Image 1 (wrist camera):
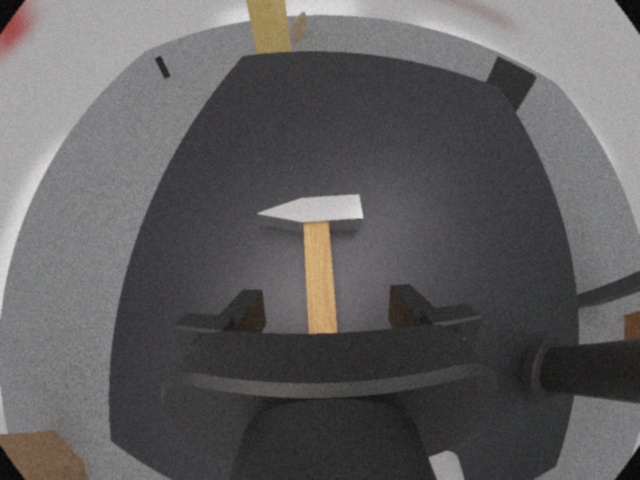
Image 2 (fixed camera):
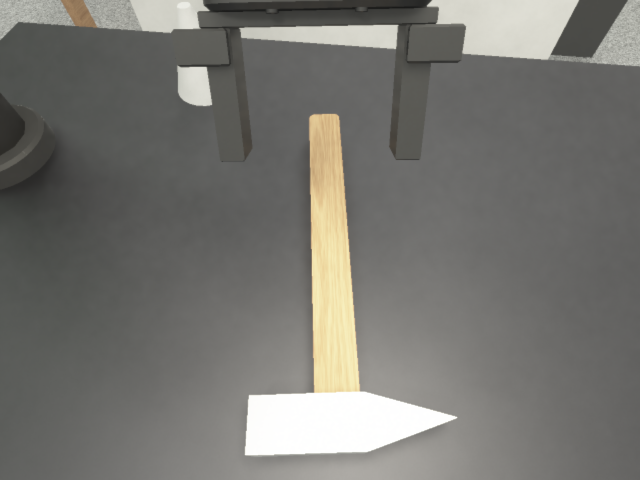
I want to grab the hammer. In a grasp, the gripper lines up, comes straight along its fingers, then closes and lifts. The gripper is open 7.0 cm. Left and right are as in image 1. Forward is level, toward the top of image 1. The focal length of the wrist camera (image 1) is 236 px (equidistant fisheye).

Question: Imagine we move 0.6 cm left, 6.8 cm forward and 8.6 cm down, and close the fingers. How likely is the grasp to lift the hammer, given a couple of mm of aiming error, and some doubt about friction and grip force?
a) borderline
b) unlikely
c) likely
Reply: a

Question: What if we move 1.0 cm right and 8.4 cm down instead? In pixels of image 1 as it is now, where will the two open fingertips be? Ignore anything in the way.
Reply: [299, 316] and [376, 313]

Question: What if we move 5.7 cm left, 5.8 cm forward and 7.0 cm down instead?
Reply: [230, 251] and [302, 249]

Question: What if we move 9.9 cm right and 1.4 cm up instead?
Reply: [446, 298] and [529, 283]

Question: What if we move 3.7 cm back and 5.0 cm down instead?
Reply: [280, 360] and [373, 357]

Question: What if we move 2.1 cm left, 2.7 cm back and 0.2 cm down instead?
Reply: [229, 350] and [352, 352]

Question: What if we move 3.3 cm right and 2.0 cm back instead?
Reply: [322, 344] and [442, 332]

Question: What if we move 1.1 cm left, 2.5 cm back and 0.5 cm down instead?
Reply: [248, 348] and [370, 347]
